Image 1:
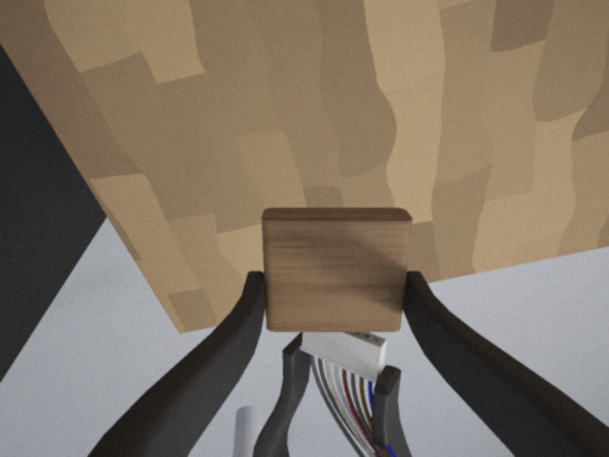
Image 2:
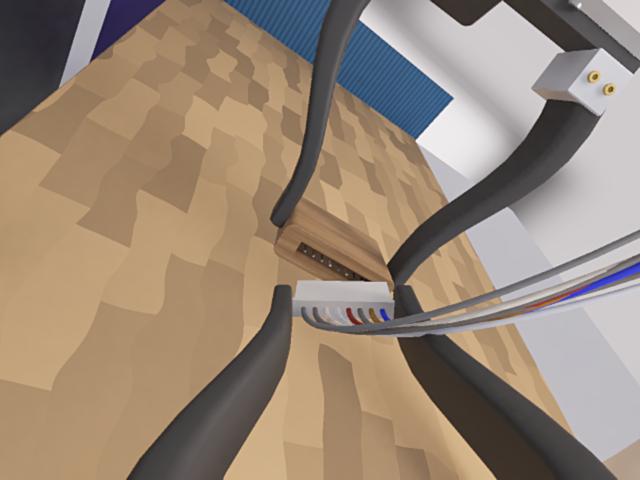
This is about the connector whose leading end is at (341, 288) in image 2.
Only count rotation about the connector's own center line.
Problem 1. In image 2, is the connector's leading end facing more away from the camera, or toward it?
Away
